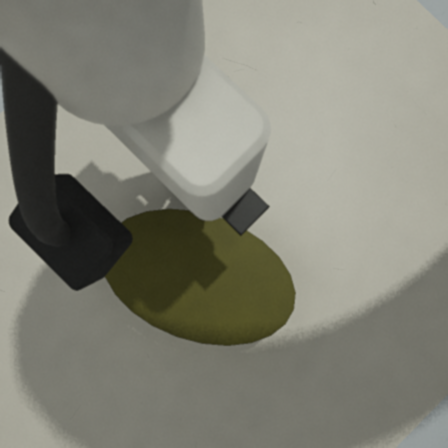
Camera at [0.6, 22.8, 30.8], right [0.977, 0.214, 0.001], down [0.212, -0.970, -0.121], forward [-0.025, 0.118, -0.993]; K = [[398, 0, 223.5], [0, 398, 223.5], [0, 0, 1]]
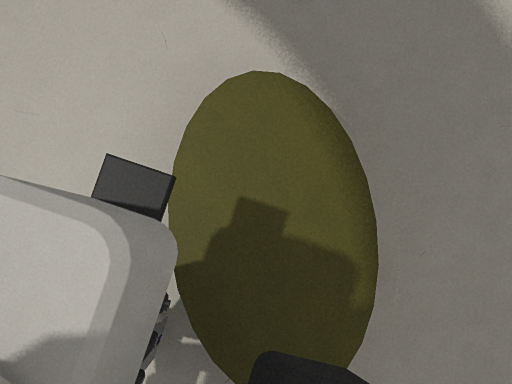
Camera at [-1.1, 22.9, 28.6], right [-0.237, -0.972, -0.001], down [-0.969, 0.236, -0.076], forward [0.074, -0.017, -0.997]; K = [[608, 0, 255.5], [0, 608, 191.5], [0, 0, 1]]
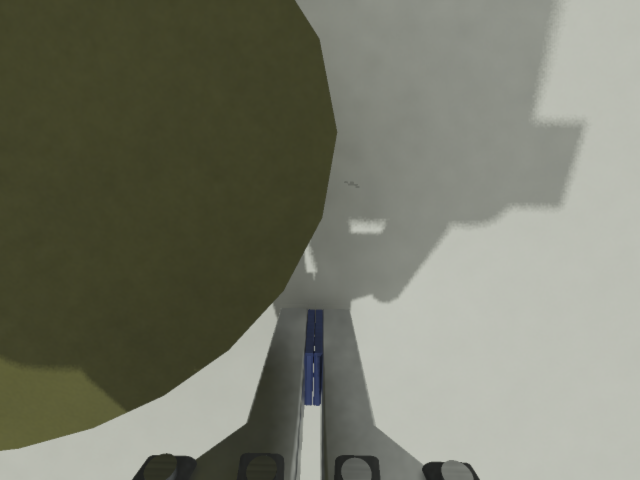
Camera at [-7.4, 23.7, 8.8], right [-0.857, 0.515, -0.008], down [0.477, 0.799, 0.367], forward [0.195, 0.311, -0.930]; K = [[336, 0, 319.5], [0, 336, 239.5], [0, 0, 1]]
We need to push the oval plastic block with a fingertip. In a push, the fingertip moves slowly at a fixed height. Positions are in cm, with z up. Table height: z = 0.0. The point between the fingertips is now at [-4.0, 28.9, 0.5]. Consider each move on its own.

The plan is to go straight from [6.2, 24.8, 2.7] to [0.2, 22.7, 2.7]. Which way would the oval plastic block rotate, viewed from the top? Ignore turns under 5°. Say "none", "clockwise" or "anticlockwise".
none

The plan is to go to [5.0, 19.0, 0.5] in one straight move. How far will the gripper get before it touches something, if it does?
About 0.9 cm

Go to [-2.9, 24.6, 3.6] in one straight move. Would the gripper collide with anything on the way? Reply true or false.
true

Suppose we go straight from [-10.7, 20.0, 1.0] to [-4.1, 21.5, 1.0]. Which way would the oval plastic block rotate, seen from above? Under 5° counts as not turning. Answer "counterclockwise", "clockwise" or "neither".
neither

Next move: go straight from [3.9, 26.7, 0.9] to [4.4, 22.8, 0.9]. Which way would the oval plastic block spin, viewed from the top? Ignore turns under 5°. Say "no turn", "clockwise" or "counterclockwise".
clockwise

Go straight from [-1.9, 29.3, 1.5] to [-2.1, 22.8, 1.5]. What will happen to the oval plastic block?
It slides, and turns counterclockwise by about 10° (seen from above).

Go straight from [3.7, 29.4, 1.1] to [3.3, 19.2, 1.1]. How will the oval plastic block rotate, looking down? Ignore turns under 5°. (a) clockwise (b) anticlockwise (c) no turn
a

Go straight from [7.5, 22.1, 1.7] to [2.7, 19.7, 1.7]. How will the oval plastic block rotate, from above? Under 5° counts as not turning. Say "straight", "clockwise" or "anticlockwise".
clockwise

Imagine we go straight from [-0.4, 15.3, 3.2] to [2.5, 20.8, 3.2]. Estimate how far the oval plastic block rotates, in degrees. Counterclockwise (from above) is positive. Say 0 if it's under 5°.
31

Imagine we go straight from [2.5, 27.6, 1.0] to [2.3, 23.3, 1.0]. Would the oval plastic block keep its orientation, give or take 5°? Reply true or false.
false

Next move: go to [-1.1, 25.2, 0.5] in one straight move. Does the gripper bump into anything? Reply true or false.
true
